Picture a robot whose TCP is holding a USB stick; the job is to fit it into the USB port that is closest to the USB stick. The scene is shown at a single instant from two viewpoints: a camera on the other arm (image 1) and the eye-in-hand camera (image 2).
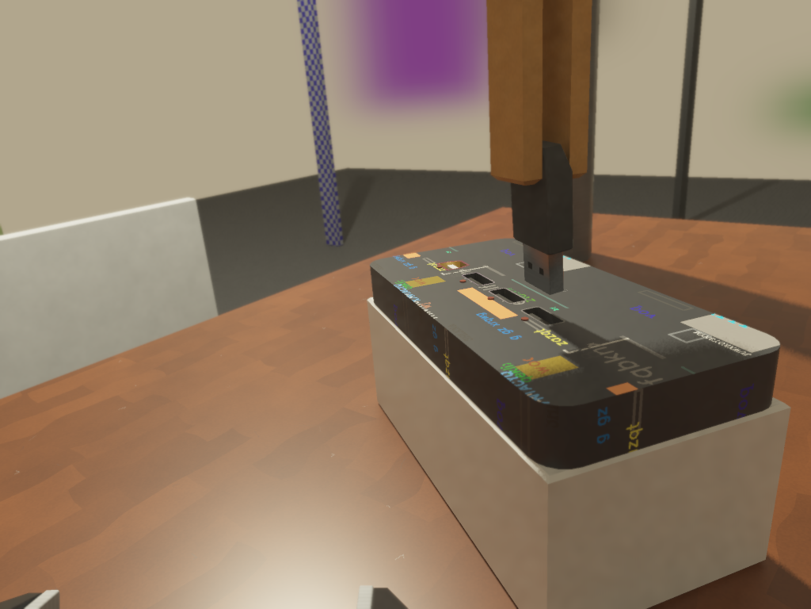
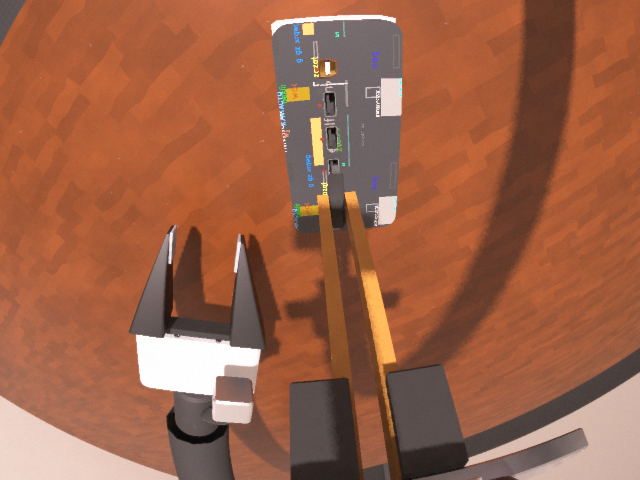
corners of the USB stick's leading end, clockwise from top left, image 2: [331, 165], [340, 165], [341, 183], [333, 184]
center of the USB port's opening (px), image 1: [542, 315]
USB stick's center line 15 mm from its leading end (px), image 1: [541, 232]
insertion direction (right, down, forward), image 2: [-0.05, -0.63, 0.77]
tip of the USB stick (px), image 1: [543, 285]
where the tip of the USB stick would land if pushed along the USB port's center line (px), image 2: [335, 168]
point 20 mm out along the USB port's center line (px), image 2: [337, 187]
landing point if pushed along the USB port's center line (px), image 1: [543, 314]

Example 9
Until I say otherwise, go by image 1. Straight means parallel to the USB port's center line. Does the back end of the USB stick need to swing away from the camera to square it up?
Yes

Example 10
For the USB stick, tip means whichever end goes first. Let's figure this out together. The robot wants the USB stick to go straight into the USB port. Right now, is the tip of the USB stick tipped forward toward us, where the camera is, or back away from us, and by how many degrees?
Back away from us, 6 degrees.
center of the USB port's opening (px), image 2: [333, 169]
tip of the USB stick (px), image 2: [336, 174]
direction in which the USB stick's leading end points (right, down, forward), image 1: [0.13, 0.90, 0.42]

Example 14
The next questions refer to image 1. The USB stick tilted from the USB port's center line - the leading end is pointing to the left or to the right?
right

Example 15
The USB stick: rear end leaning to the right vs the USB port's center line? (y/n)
no
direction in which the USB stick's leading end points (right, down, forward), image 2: [0.03, -0.68, 0.73]
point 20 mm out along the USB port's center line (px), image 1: [542, 243]

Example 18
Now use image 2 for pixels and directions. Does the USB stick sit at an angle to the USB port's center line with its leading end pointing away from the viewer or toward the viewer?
toward

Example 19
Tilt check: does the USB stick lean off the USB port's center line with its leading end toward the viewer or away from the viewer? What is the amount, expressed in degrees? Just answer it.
3° toward
